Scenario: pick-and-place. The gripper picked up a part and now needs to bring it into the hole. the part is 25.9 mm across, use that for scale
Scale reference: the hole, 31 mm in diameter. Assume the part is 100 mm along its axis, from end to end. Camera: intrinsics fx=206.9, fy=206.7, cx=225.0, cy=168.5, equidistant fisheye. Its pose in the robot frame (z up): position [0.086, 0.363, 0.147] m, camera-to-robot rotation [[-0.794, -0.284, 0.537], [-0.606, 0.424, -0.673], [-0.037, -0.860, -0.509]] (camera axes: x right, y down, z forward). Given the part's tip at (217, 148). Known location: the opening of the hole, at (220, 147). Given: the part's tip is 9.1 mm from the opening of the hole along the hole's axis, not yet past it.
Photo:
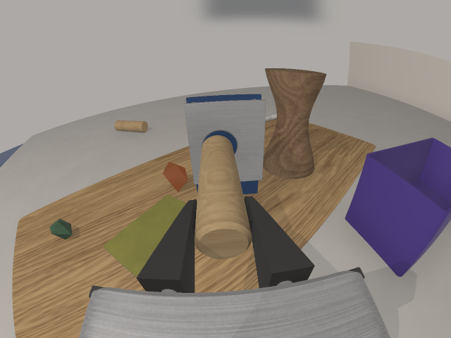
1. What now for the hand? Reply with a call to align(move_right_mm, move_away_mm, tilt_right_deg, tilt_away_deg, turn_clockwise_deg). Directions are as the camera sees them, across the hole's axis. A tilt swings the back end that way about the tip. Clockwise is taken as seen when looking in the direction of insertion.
align(2.6, 3.2, 0, 0, 0)

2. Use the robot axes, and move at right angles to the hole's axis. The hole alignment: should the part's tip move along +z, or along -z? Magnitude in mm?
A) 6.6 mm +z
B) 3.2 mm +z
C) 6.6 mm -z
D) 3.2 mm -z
D

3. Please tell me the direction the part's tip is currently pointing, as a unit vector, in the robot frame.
[0.65, -0.76, 0.00]

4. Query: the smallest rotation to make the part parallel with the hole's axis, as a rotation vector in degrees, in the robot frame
[0, 0, 0]

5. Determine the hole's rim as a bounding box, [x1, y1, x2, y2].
[202, 131, 237, 162]

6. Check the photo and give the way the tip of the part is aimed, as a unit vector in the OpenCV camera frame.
[-0.06, -0.51, 0.86]

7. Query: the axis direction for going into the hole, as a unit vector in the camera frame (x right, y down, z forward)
[-0.06, -0.51, 0.86]

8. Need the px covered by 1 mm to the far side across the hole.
1.0

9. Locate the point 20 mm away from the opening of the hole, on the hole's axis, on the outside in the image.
(221, 157)

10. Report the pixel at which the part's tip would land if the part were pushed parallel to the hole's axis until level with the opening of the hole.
(216, 144)

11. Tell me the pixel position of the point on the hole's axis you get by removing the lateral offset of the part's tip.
(220, 152)

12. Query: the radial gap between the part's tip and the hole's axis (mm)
4.2

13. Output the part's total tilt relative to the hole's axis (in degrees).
0
